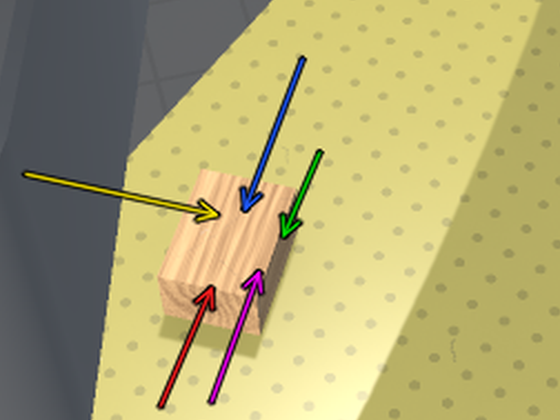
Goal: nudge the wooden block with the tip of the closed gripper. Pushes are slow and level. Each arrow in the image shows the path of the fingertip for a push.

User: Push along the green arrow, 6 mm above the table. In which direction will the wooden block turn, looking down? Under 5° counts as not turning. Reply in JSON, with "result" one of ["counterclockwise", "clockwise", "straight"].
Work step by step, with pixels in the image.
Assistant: The push goes from [319, 152] to [284, 235].
In the image, it goes mostly down.
The center of mass is at [230, 251]. Projected to the push's height, it's at [231, 256].
The push's line passes right of the center of mass.
Pushing down, right of the center of mass, turns it clockwise.
Answer: {"result": "clockwise"}
